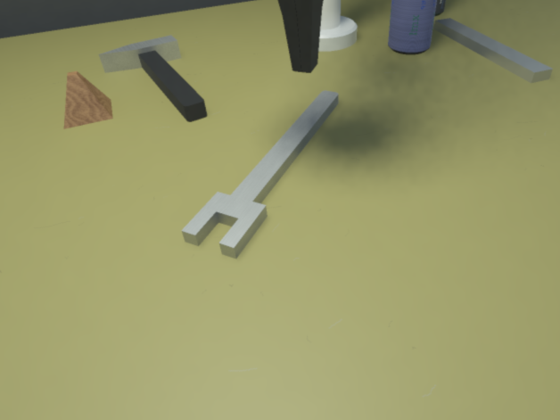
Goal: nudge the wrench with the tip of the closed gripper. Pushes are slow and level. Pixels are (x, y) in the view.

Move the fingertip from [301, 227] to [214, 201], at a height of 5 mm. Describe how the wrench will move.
It slides, and turns clockwise by about 20° (seen from above).
